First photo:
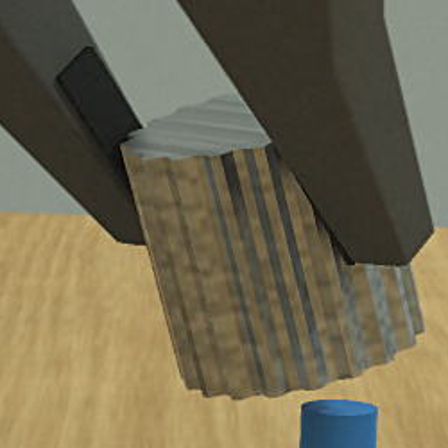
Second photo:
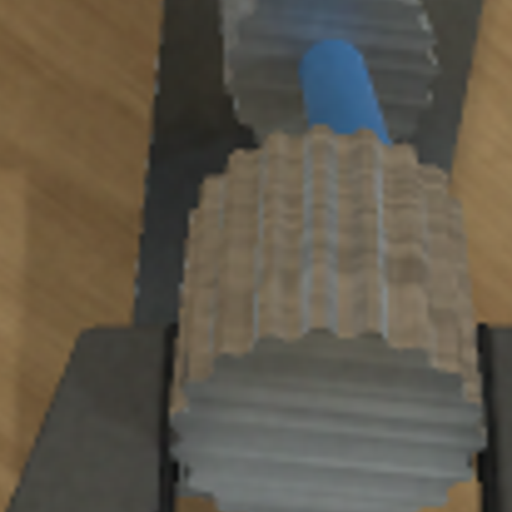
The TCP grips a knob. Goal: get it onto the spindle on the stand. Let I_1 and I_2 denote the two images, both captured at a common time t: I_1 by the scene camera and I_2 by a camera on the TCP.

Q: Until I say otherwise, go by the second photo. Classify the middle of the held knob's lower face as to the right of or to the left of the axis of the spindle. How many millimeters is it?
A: left, 4 mm

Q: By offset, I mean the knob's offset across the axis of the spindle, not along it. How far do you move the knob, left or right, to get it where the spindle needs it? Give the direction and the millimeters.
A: 4 mm right

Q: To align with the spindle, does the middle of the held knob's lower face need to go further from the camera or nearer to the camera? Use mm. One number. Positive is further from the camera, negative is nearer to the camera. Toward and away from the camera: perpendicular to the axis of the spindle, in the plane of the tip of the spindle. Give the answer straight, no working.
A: -1

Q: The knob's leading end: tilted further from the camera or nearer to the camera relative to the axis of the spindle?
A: nearer

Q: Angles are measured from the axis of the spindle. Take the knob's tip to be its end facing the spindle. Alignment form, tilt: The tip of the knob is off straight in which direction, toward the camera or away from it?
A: The tip is off straight by 15° toward the camera.
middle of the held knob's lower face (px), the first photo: [303, 350]
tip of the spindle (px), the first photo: [339, 407]
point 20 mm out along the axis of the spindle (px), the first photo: [348, 183]
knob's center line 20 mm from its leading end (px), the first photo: [251, 135]
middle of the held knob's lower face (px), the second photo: [327, 235]
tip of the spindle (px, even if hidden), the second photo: [364, 195]
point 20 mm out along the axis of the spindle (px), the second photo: [392, 306]
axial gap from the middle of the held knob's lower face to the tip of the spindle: 5 mm
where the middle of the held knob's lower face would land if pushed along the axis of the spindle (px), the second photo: [323, 211]
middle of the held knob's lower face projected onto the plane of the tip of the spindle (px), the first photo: [301, 402]

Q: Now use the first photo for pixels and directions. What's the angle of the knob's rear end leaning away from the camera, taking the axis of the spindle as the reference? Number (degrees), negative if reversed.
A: -9

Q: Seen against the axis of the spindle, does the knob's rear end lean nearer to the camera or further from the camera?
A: nearer
